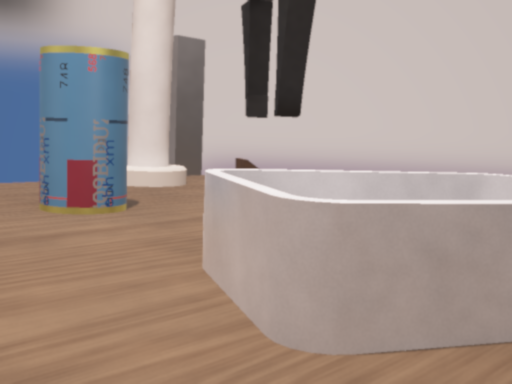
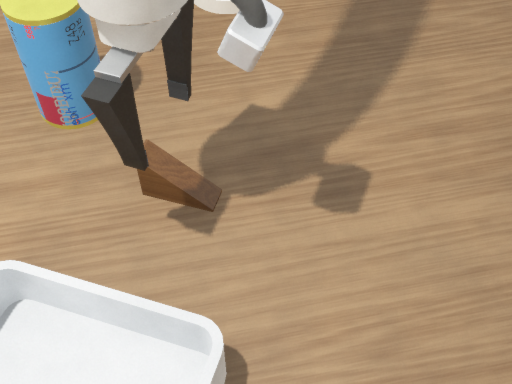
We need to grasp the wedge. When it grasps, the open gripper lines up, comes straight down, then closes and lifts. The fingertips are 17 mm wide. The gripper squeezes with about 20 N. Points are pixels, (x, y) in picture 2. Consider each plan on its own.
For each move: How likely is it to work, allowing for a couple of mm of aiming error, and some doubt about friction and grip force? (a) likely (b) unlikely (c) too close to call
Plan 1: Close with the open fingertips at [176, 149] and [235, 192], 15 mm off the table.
b
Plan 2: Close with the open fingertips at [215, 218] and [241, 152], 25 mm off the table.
b
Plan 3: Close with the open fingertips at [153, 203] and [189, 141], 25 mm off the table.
a
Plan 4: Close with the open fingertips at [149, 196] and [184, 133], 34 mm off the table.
c
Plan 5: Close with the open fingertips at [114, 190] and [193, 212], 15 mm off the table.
b
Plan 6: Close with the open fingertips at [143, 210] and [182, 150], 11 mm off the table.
a
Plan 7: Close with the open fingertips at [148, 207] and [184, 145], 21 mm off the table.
a
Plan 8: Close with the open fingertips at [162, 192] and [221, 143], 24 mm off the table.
b
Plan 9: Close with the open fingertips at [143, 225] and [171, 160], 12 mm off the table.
a
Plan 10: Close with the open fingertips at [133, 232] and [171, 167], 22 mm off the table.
b
